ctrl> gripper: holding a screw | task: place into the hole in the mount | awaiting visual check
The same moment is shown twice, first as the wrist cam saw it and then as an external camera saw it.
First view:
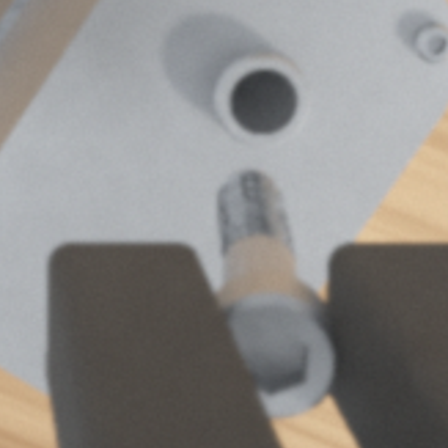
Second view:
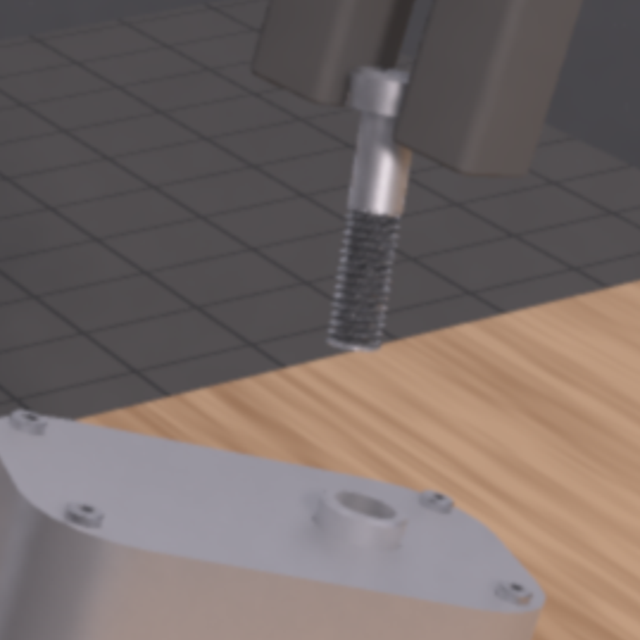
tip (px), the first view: [249, 199]
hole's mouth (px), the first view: [263, 101]
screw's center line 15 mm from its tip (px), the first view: [259, 271]
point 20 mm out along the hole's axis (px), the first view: [319, 173]
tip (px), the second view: [353, 346]
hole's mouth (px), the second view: [365, 505]
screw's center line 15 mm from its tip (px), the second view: [375, 207]
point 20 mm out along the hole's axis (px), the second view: [420, 334]
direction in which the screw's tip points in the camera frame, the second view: [-0.17, 0.96, 0.23]
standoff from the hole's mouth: 16 mm
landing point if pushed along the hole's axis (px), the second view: [308, 487]
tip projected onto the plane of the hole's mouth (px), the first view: [211, 137]
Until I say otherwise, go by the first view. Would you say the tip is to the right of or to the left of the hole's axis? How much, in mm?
left, 5 mm
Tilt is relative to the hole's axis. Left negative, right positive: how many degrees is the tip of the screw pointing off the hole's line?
10.2°
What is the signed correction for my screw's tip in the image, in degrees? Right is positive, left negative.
-10.2°
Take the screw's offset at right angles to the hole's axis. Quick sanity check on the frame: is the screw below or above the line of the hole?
Below
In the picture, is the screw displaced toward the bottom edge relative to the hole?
Yes
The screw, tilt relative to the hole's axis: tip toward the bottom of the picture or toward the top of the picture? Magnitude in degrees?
up, 0.3 degrees
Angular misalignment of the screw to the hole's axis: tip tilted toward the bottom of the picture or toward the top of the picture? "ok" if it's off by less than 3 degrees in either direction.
ok
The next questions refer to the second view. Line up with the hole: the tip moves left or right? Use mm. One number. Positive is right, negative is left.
6
